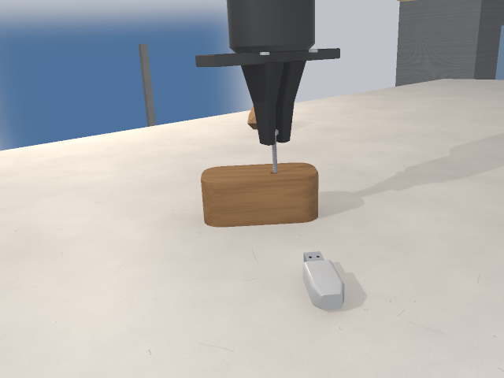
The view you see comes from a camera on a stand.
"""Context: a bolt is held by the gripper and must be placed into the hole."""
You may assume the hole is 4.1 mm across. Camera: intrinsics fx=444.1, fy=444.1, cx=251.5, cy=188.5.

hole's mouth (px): [273, 172]
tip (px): [275, 172]
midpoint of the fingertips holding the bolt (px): [275, 142]
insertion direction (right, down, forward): [0.04, 0.95, 0.30]
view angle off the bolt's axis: 70 deg
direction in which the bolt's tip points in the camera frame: [0.06, 0.93, 0.37]
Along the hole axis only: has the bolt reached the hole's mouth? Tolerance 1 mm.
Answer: yes
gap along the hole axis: 0.3 mm
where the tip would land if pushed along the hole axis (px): [275, 172]
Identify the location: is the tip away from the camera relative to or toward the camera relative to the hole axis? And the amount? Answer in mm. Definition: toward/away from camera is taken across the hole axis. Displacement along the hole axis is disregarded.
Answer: Hard to tell from this view: probably between 4.0 mm toward and 6.0 mm away. I'd look again from closer, or from another side.
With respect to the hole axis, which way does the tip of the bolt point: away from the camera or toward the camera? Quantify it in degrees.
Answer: Unclear from this view: probably between 0 deg and 33 deg away. A closer look or another angle would help.
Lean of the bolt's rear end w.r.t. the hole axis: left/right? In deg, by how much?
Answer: 1 deg left
